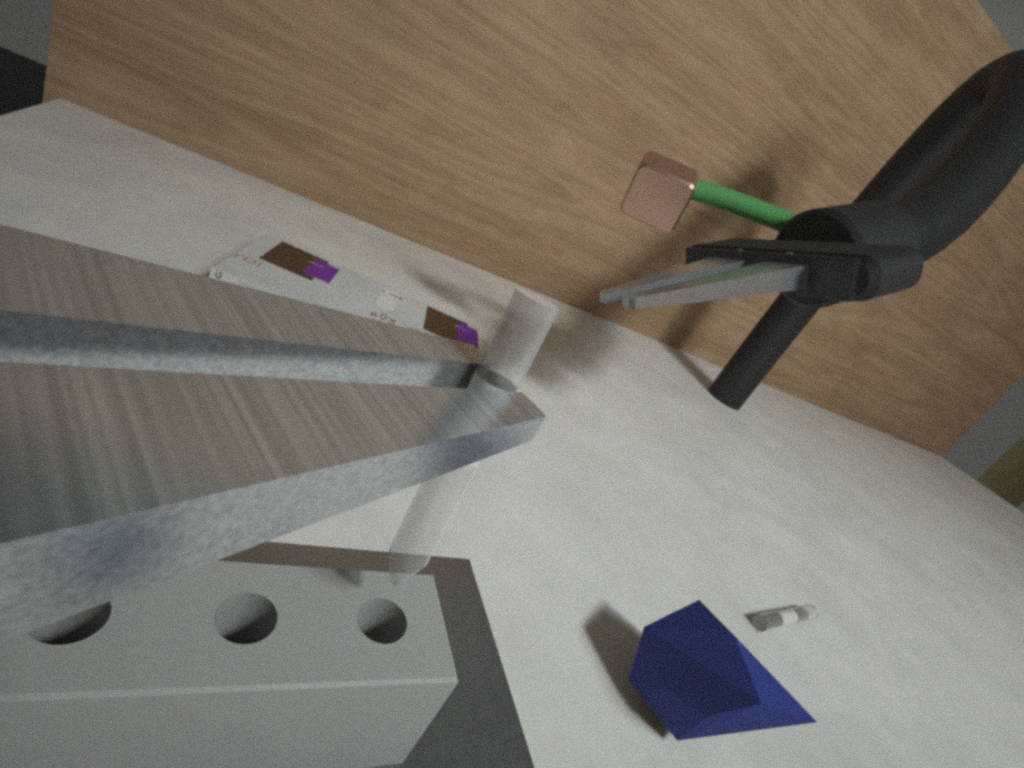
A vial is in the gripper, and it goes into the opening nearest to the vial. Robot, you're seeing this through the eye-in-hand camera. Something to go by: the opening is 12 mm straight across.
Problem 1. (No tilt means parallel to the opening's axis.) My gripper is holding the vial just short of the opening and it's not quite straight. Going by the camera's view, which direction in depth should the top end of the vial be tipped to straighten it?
Toward the camera
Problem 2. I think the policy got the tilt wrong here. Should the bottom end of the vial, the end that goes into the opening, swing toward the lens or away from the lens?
away
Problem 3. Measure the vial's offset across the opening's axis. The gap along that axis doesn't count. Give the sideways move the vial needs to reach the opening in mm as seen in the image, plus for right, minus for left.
+1.7 mm
